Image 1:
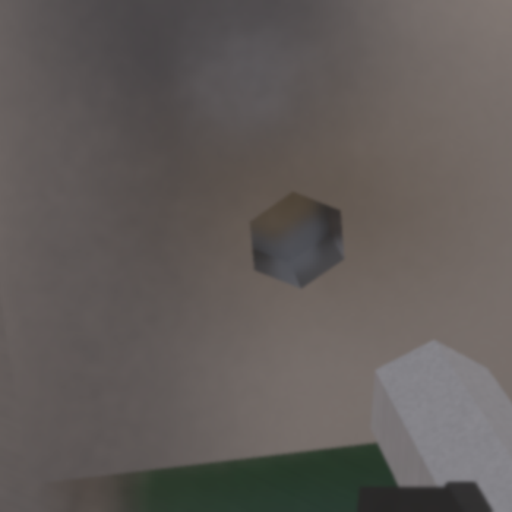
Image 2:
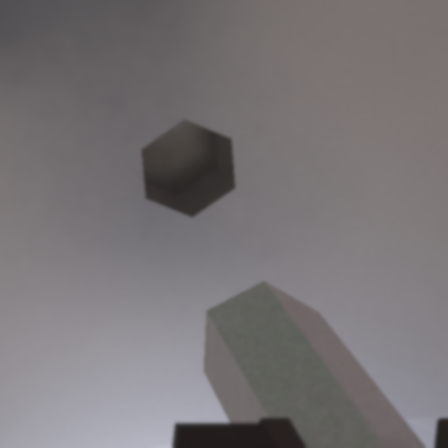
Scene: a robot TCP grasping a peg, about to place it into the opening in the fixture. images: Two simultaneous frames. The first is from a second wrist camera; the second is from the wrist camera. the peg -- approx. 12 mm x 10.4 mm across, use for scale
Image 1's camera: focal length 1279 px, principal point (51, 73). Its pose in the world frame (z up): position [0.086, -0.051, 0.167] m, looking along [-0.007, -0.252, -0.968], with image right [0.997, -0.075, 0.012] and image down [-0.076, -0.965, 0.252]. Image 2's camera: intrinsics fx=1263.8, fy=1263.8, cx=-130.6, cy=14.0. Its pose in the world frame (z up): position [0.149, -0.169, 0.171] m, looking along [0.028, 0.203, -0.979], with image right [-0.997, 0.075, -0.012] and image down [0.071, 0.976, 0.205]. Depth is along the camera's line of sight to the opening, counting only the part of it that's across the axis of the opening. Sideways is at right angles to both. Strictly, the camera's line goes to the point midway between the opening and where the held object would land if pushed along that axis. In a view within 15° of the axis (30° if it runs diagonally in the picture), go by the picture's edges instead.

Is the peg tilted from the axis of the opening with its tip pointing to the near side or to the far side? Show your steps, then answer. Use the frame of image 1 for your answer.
If it were straight, the peg would be seen about 33° from end-on
It's seen about 35° from end-on
Its back end leans 35 - 33 = 2° to the far side, so its tip points to the near side
=> Near side
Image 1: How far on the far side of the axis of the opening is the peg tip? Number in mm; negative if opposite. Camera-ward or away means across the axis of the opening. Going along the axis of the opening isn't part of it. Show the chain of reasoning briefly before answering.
Image 1: tip at (428, 398), opening at (297, 240)
Image 2: tip at (260, 341), opening at (188, 168)
Let g be the gap along the axis, d the offset away from image 1's camera, and s the offset to the right in image 1
s ≈ 4.0 mm
In image 1 it looks 18.1 mm out along the axis: 0.42 g + 0.91 d - 0.03 s = 18.1
In image 2 it looks 16.7 mm out along the axis: 0.39 g - 0.92 d - 0.11 s = 16.7
Solving: g = 43.7 mm, d = -0.1 mm
=> -0.1
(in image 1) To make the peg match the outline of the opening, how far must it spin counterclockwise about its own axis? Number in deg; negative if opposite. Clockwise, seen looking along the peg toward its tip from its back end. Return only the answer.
+7
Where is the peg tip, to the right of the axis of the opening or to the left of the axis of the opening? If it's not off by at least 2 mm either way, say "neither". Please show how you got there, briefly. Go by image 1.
Tip at (428, 398), opening at (297, 240)
Gap along the axis ≈ 43.8 mm
Pushed straight in, it lands at (324, 224)
Its miss has a component of 31.7 px right
Scale that way ≈ 8.0 px/mm
Offset = 31.7 / 8.0 = 4.0 mm
=> Right
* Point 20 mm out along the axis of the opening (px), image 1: (333, 308)
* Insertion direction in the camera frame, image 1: [-0.01, -0.25, 0.97]
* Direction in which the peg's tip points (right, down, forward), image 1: [-0.03, -0.29, 0.96]
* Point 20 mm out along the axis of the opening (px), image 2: (230, 226)
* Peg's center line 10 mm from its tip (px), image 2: (292, 391)
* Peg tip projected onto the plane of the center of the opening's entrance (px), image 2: (161, 184)
